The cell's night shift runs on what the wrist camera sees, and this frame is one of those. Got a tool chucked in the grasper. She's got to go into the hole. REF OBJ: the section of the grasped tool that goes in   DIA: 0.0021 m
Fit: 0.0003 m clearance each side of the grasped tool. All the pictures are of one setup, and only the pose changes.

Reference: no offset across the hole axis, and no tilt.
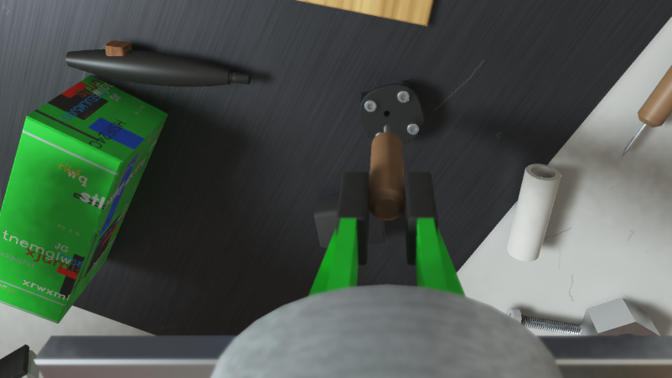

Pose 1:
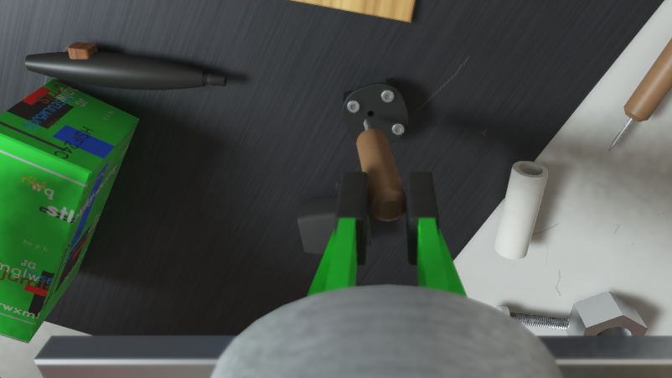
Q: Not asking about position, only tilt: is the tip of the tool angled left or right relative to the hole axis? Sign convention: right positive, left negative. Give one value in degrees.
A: -6

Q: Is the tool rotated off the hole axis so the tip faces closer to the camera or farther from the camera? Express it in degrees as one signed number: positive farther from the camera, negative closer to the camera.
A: -2
